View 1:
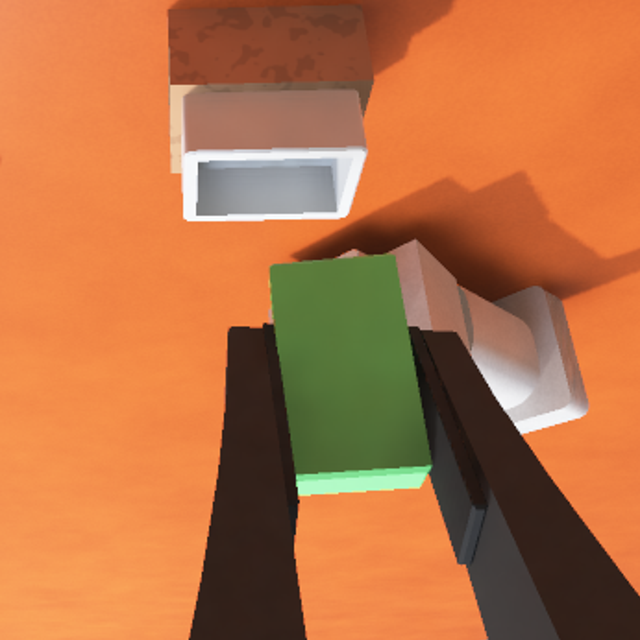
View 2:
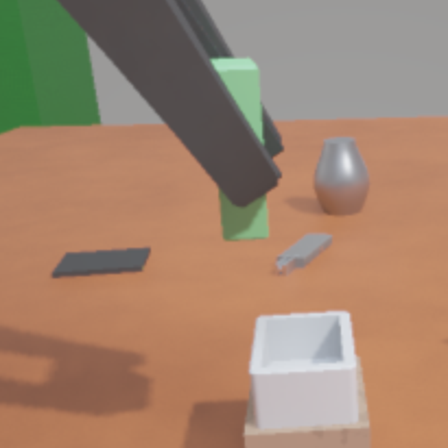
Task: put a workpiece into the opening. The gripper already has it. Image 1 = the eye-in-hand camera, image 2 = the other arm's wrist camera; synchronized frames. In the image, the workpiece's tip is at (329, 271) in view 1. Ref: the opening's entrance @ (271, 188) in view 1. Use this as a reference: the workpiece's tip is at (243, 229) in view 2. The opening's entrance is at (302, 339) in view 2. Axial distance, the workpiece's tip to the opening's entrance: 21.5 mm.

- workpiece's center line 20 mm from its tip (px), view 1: (347, 403)
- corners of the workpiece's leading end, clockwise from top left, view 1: (273, 264), (389, 253), (384, 277), (273, 287)
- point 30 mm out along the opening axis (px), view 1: (286, 355)
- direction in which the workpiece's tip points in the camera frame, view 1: [-0.04, -0.89, 0.45]
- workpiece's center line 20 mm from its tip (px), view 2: (235, 123)
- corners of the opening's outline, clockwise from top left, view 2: (265, 319), (339, 314), (344, 362), (260, 367)
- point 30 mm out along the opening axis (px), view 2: (291, 190)
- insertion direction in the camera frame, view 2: [0.05, 0.91, 0.42]
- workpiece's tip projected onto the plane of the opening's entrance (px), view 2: (254, 331)
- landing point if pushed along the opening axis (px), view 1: (314, 149)
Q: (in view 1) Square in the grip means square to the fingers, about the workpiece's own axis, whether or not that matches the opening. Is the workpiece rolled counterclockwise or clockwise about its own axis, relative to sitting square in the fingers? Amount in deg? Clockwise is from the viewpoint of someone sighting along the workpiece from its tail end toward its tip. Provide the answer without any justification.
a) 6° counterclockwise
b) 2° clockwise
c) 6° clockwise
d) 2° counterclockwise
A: a
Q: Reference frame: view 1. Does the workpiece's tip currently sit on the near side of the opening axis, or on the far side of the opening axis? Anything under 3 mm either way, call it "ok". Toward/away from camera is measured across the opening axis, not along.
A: near side
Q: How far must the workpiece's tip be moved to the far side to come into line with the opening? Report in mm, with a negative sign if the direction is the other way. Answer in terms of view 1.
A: 9
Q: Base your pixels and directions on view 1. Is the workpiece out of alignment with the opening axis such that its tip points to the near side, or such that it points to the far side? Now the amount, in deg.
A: near side, 2°
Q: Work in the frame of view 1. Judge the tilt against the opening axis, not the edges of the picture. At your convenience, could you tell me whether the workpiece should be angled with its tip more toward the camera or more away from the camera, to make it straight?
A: Away
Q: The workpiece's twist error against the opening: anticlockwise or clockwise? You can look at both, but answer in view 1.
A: The twist error is anticlockwise.
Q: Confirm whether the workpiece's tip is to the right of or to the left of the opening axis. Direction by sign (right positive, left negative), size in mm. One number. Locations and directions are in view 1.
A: 7
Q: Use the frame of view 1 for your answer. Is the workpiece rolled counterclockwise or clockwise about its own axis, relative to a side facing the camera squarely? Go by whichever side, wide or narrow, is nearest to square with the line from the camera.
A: clockwise
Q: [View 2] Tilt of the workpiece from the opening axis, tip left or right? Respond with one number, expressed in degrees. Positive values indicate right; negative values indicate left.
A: -1
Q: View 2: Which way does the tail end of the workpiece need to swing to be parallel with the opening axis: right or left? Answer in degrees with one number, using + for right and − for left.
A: -1
